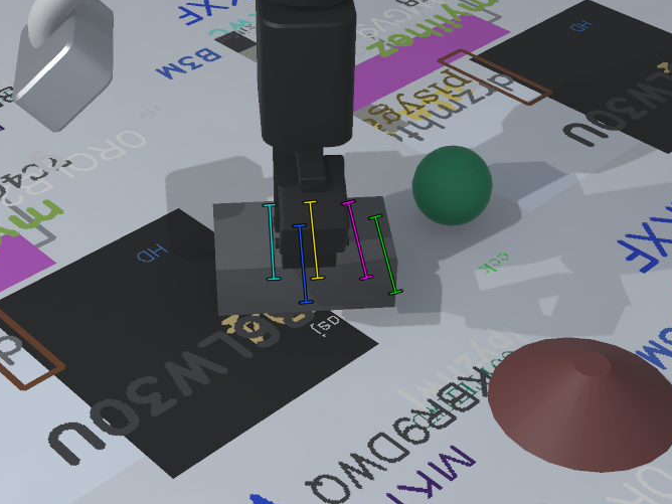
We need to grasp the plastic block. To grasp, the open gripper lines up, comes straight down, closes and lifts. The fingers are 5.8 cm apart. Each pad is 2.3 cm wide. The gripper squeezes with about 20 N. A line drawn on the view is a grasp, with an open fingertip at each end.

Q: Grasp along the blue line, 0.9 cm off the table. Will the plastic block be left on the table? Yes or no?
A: No
